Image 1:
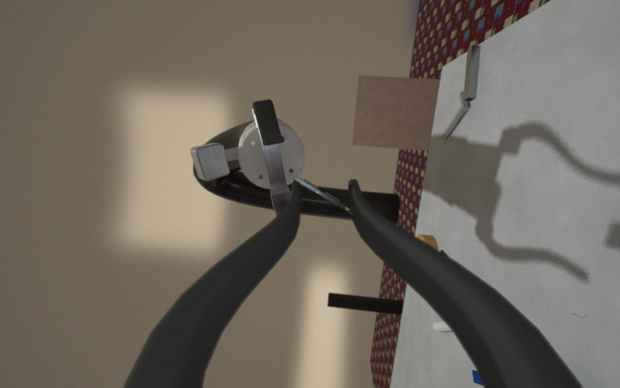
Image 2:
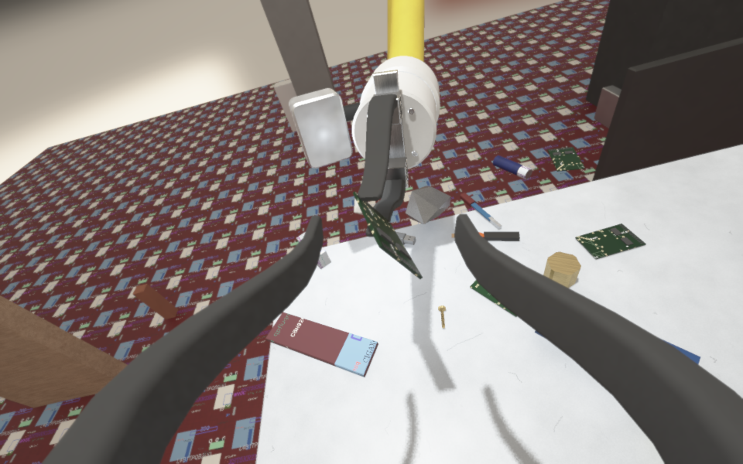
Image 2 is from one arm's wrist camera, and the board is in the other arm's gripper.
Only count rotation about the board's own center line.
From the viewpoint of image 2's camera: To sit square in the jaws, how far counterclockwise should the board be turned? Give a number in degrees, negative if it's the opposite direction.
-32
